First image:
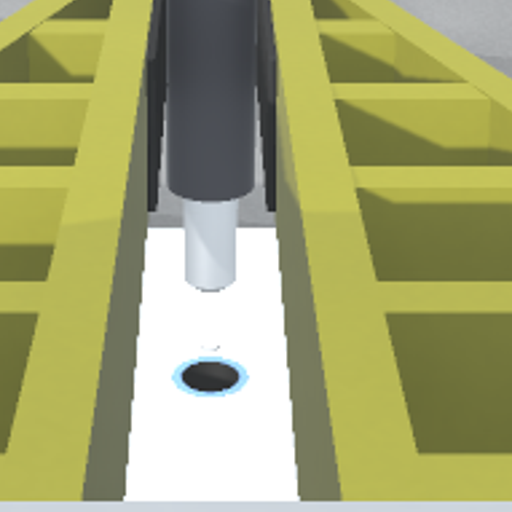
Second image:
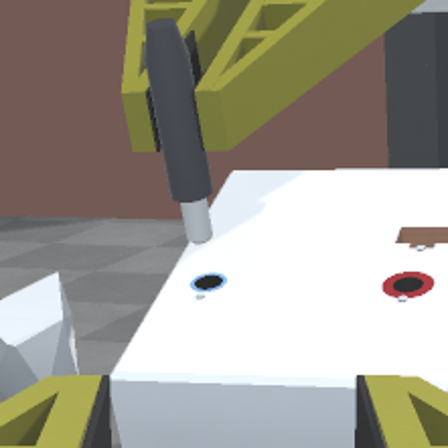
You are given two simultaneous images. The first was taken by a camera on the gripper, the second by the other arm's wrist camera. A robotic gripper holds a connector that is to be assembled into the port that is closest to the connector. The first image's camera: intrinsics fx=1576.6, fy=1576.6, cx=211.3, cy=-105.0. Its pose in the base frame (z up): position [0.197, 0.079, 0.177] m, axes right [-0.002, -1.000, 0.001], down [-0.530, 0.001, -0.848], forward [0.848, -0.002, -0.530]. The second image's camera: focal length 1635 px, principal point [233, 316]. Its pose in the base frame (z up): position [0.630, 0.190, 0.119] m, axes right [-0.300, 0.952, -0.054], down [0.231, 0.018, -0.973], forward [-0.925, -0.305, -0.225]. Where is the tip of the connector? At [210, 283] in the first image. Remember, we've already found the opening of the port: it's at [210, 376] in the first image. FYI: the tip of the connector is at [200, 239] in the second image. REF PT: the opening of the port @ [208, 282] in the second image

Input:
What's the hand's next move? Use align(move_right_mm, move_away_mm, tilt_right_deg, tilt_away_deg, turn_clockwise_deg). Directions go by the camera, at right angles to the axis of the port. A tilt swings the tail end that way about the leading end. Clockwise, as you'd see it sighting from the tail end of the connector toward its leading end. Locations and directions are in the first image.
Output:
align(0.0, -0.2, 0, 0, 0)
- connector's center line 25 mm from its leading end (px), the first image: [211, 51]
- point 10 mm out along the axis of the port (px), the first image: [210, 288]
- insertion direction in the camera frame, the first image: [0.00, 0.97, 0.24]
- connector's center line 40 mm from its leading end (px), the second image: [167, 61]
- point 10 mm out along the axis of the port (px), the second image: [201, 241]
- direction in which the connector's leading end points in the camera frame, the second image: [0.15, 0.85, 0.50]
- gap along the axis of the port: 10 mm
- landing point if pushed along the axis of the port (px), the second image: [208, 282]
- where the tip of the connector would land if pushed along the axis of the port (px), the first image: [210, 375]
